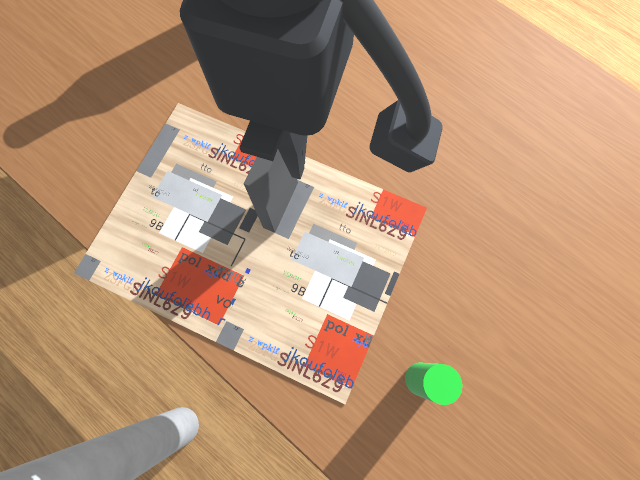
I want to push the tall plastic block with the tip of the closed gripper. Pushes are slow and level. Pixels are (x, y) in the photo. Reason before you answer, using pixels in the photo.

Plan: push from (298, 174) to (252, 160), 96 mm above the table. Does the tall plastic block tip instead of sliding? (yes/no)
Center of mass: (275, 183)
The push is 96 mm up, and the edge of the base is 7 mm past the center of mass.
Tipping takes table friction over about 0.1, and most tables have more.
Answer: yes
